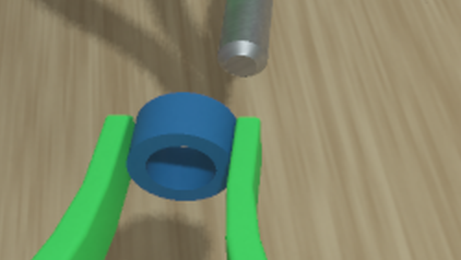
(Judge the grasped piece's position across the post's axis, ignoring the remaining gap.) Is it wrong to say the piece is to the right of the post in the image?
Yes
